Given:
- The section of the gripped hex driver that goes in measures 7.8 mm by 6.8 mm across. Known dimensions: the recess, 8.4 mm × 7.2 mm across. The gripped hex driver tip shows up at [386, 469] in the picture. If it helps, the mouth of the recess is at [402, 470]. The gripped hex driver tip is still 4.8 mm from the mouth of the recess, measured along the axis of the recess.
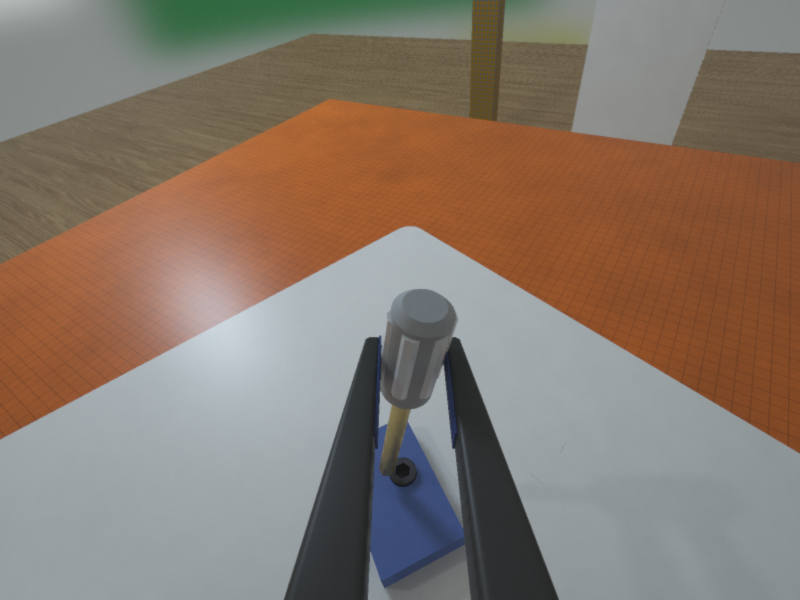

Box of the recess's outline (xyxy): [395, 462, 409, 478]
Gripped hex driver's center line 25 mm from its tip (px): [391, 447]
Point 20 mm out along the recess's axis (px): [398, 452]
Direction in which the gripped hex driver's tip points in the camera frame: [-0.12, 0.69, 0.71]
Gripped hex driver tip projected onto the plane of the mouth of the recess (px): [387, 473]

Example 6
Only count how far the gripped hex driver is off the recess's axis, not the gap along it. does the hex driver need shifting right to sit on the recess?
yes

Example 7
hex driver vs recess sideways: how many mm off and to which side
8 mm, left

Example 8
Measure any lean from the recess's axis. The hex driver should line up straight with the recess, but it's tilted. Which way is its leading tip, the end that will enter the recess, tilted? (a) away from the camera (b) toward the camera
a

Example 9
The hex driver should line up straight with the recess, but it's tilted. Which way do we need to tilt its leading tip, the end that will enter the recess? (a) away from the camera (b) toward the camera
b
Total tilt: 12.2 degrees
